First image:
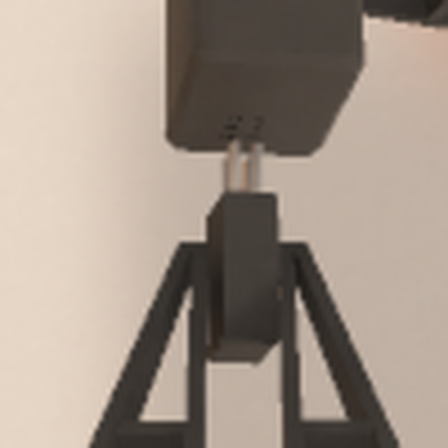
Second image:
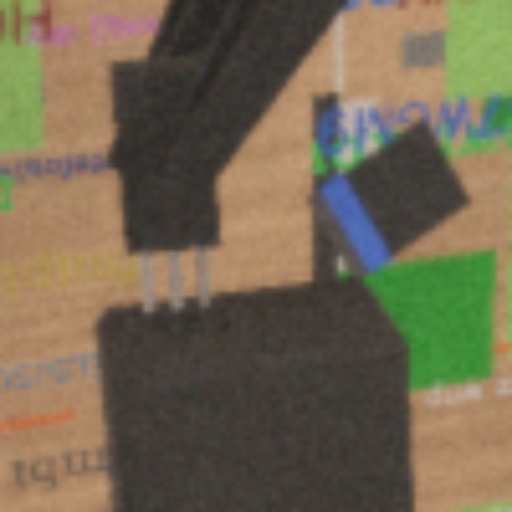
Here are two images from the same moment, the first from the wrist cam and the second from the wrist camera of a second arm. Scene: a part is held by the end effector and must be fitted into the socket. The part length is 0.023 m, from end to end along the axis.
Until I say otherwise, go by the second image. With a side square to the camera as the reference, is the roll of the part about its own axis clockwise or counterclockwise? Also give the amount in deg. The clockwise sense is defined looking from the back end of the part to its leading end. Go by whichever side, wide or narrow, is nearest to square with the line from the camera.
Can't tell exactly from this view: somewhere between 25.0° clockwise and 11.0° counterclockwise. I'd look again from closer, or from another side.

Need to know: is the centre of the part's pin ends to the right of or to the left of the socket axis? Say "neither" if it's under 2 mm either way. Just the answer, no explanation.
neither

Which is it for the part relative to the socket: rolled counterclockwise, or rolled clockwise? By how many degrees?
clockwise, 4.9°

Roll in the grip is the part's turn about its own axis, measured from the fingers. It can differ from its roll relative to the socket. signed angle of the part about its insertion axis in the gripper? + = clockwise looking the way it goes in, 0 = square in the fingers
+13.8°
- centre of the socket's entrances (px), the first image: (243, 128)
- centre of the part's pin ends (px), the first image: (241, 152)
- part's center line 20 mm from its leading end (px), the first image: (242, 329)
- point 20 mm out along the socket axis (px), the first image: (244, 304)
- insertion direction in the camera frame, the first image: [-0.01, -0.88, 0.47]
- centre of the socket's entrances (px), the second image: (192, 324)
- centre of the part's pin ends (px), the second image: (177, 302)
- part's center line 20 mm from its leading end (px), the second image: (160, 93)
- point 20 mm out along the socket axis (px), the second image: (176, 117)
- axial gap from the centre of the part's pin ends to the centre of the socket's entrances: 2 mm
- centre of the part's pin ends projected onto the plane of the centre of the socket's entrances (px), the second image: (178, 325)
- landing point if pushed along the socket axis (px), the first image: (241, 133)
